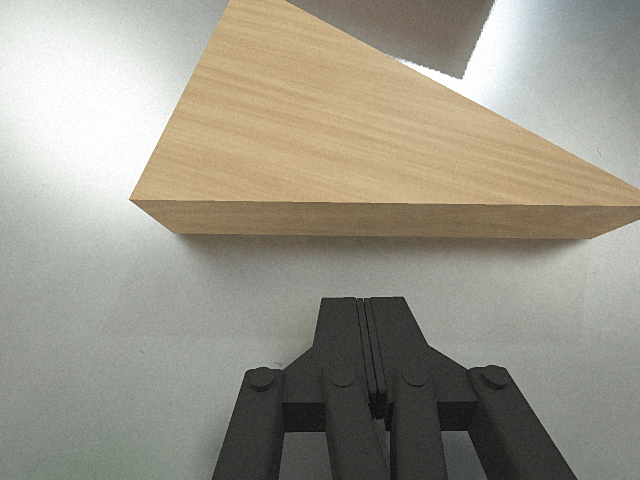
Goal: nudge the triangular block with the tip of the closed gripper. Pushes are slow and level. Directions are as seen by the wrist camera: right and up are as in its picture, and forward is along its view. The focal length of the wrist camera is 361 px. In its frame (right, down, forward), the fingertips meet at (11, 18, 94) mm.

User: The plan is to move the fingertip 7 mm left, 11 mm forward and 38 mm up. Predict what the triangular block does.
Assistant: It slides along with almost no turn.
